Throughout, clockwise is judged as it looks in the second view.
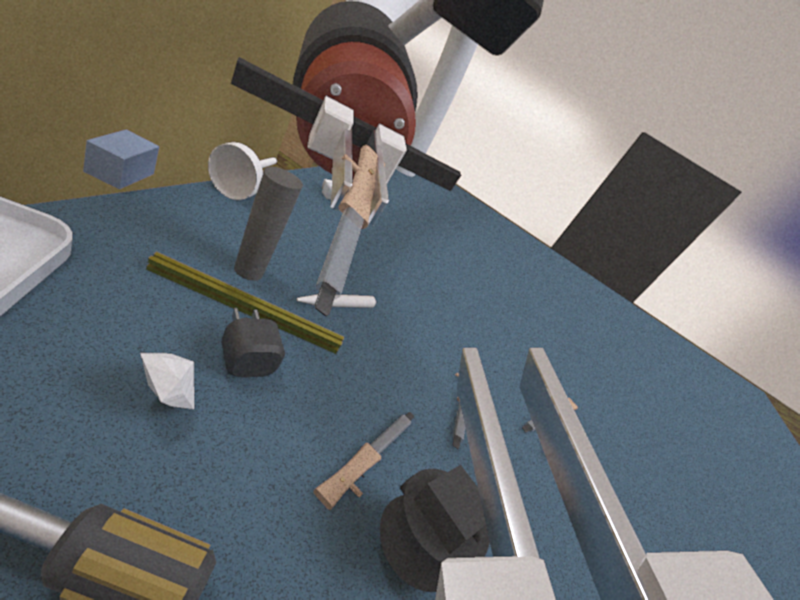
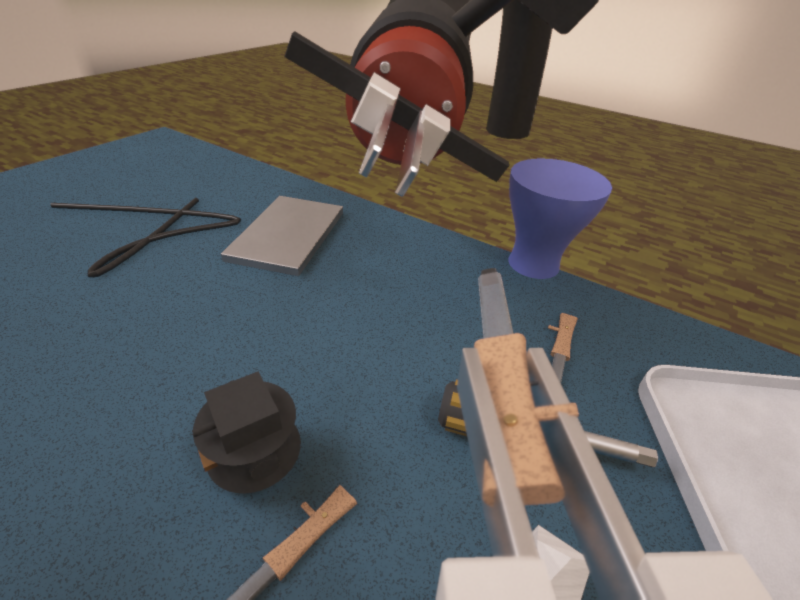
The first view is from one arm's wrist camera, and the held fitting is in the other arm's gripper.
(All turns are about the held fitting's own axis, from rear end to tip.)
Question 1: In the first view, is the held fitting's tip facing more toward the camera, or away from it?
toward
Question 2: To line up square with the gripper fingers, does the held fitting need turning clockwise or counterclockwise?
clockwise
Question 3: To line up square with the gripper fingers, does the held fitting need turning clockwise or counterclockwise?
clockwise
